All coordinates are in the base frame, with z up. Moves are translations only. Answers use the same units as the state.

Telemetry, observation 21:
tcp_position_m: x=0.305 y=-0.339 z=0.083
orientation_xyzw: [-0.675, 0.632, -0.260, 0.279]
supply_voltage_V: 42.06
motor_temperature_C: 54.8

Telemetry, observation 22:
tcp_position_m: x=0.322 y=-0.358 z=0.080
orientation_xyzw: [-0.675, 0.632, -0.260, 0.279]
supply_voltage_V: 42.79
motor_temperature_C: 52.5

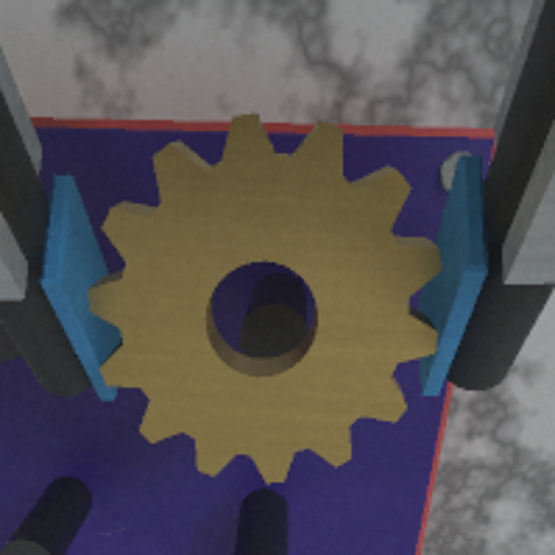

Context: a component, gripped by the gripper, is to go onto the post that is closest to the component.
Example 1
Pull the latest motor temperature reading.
52.5 C

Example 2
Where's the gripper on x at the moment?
0.322 m

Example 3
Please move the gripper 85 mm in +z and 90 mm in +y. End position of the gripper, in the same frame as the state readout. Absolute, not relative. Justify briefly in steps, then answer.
Now at x=0.322 y=-0.358 z=0.080
Move by x=0.000 y=0.090 z=0.085
x: 0.322 + 0.000 = 0.322
y: -0.358 + 0.090 = -0.268
z: 0.080 + 0.085 = 0.165
Answer: x=0.322 y=-0.268 z=0.165

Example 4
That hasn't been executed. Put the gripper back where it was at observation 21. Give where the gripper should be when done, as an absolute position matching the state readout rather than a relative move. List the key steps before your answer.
Now at x=0.322 y=-0.358 z=0.080
Move by x=-0.017 y=0.019 z=0.003
x: 0.322 - 0.017 = 0.305
y: -0.358 + 0.019 = -0.339
z: 0.080 + 0.003 = 0.083
Answer: x=0.305 y=-0.339 z=0.083
